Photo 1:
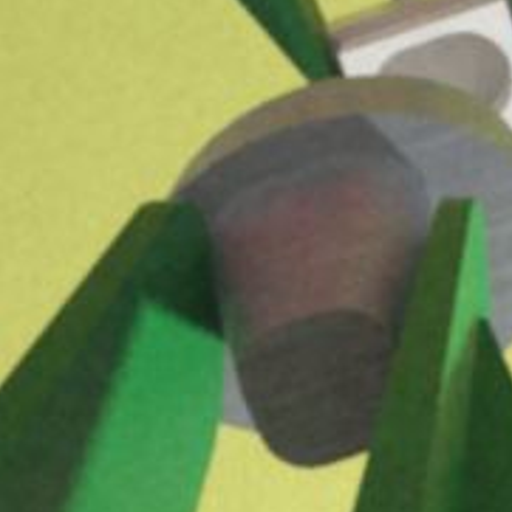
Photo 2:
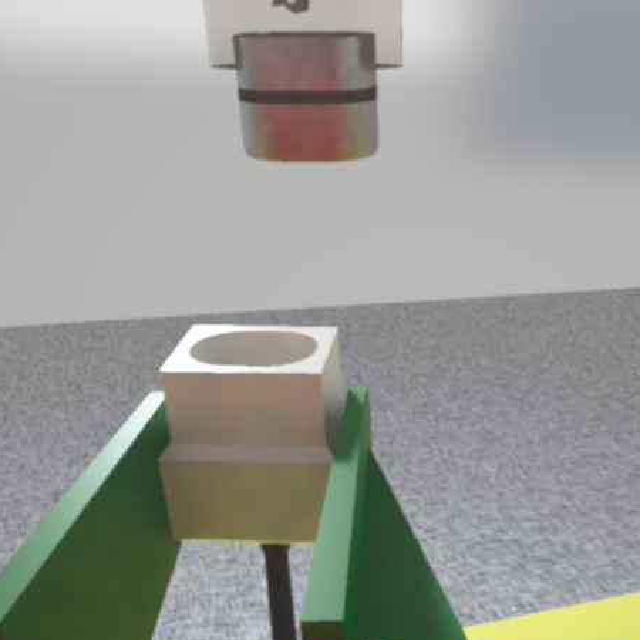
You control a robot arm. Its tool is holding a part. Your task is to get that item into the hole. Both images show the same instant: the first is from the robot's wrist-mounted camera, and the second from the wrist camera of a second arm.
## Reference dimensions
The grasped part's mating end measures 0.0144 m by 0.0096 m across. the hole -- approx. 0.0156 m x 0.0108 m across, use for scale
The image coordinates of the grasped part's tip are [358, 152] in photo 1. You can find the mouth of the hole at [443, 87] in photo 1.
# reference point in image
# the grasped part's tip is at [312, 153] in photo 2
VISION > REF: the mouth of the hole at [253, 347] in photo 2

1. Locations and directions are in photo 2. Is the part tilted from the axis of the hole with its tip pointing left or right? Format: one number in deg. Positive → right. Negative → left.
0
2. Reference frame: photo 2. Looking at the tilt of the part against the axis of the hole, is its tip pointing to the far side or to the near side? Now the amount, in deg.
0 degrees
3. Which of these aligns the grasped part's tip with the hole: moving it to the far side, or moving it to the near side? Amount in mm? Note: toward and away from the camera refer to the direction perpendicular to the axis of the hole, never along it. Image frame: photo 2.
2.4 mm to the far side
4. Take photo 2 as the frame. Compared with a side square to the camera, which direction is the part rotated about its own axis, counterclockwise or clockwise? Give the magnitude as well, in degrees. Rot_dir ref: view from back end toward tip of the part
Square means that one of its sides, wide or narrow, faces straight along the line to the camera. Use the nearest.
10 degrees clockwise
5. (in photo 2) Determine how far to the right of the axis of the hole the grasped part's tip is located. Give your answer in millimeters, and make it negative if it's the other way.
8.5
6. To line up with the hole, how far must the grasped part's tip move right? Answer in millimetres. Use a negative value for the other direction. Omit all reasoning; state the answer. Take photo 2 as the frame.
-8.5
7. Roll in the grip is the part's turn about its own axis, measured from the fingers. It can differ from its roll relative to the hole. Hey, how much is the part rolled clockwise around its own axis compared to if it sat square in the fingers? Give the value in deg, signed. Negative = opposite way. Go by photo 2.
-17
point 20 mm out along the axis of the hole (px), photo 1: [447, 121]
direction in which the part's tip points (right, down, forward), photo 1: [-0.13, -0.28, 0.95]
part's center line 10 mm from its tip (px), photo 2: [305, 51]
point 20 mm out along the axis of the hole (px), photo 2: [234, 180]
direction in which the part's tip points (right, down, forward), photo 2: [0.00, 0.88, 0.48]
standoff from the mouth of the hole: 23.0 mm
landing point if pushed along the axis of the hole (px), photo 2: [325, 350]
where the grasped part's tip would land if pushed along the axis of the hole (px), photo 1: [364, 109]
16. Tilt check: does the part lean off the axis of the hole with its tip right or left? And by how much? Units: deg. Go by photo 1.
0 degrees
